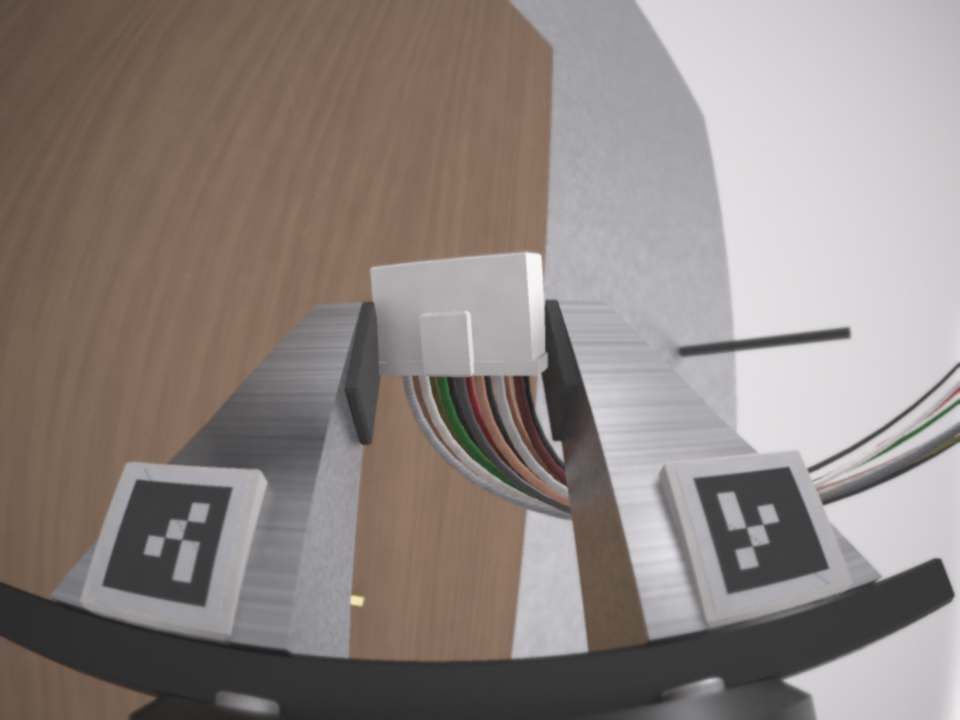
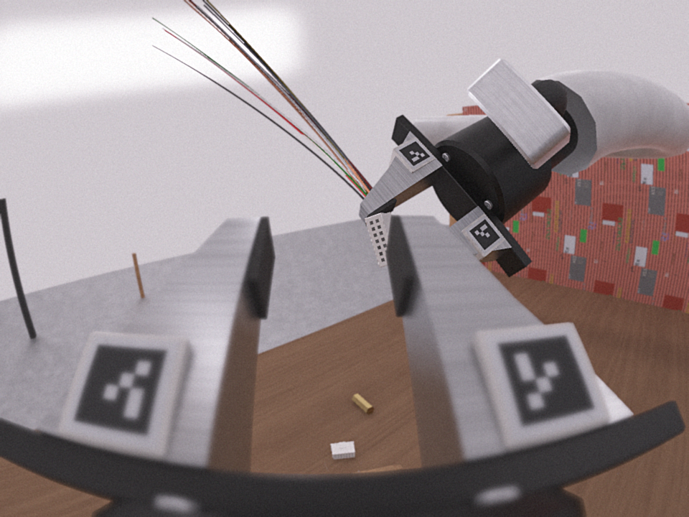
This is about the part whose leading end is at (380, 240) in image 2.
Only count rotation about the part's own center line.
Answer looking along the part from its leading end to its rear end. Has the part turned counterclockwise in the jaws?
No
